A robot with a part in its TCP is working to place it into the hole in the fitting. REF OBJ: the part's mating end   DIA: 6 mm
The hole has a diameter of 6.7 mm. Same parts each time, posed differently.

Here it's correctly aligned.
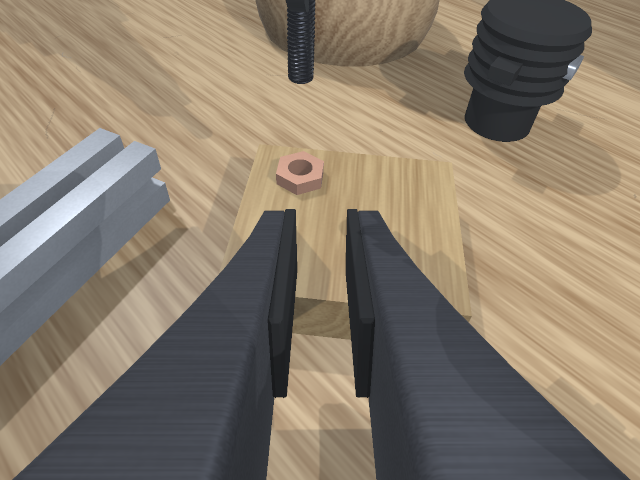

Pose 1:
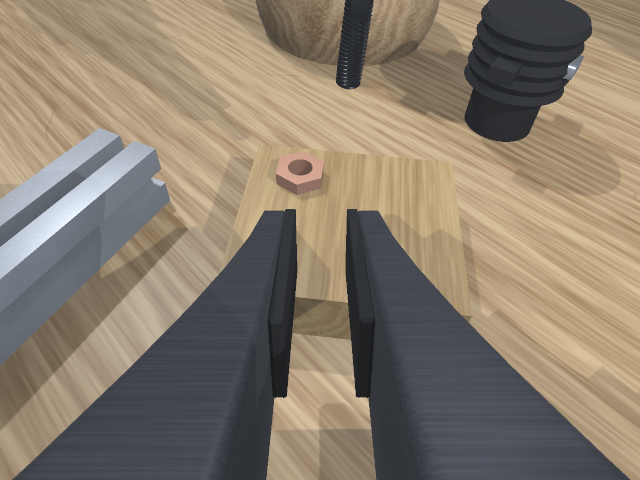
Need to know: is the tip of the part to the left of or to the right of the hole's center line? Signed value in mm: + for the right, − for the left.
+10.9
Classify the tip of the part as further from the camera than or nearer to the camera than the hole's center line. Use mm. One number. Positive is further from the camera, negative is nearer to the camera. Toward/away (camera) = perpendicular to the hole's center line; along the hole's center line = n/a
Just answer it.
+1.6
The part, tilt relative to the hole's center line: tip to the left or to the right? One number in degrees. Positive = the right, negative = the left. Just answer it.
-2
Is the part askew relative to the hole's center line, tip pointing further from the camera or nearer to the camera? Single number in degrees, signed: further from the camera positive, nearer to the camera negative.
+3
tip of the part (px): (347, 82)
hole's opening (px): (300, 167)
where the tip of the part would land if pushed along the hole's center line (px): (340, 165)

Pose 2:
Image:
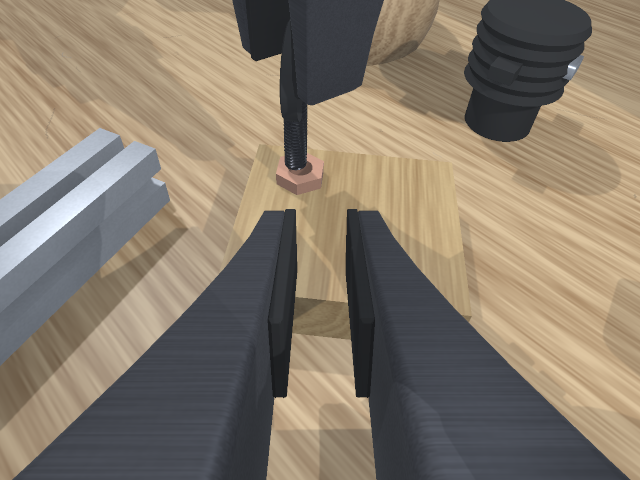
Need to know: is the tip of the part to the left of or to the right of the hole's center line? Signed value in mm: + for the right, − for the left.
-1.3
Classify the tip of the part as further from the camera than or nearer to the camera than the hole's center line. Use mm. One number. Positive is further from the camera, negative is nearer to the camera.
-0.8
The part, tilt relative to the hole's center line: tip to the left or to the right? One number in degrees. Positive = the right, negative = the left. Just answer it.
0
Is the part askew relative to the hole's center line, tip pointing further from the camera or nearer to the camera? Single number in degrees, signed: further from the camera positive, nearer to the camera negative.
0
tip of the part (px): (295, 163)
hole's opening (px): (300, 167)
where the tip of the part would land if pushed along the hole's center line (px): (295, 169)

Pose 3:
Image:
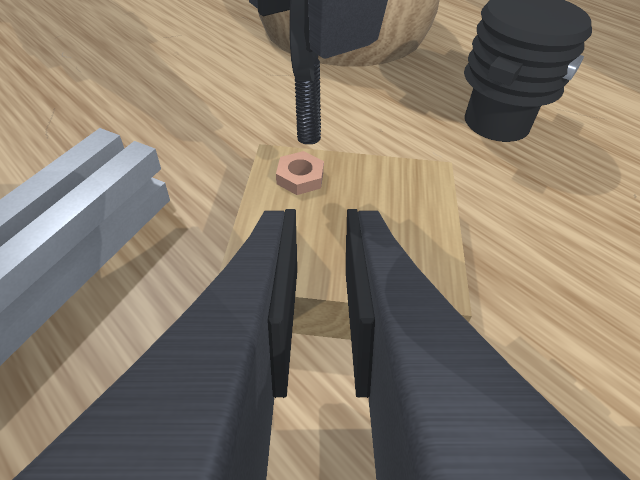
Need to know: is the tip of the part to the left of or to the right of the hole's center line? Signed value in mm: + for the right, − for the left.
+2.2
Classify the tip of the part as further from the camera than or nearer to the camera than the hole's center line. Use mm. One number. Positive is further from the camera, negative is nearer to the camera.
-3.3
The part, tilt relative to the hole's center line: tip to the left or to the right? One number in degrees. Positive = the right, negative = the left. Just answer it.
+2
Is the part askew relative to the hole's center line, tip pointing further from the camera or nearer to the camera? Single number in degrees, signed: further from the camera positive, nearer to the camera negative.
-7
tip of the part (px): (309, 139)
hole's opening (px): (300, 167)
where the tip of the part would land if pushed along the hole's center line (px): (308, 175)

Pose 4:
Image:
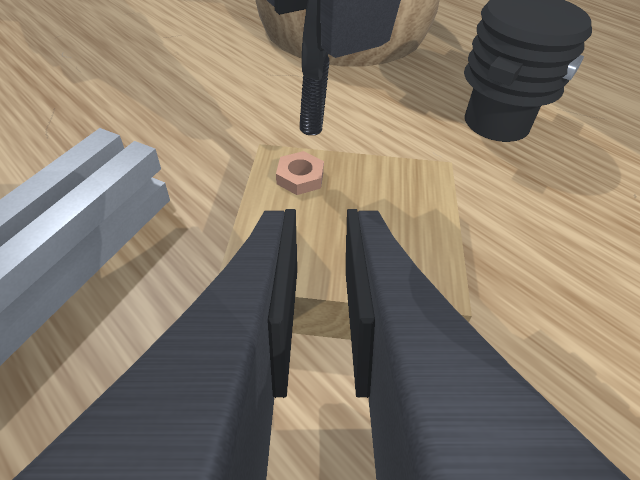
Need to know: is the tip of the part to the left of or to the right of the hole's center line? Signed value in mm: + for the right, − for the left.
+2.6
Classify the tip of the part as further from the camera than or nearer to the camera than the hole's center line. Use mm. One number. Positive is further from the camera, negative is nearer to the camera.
+1.6
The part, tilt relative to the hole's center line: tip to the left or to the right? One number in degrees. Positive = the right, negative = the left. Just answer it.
-3
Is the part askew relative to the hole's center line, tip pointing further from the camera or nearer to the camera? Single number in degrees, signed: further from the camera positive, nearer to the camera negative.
0
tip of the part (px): (310, 129)
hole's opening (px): (300, 167)
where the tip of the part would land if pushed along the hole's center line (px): (309, 163)

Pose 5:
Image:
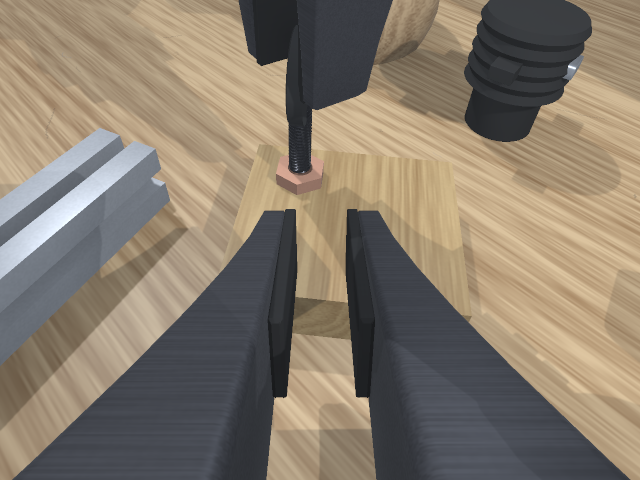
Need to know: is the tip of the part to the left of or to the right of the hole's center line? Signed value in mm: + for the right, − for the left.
-0.1
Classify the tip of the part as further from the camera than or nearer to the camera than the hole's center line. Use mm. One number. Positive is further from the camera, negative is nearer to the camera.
-0.3
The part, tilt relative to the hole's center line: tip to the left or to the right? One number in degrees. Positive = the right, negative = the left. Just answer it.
0
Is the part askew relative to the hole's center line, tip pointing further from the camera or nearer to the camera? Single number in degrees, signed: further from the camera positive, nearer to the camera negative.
0
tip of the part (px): (299, 166)
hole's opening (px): (300, 167)
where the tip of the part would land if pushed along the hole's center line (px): (299, 168)
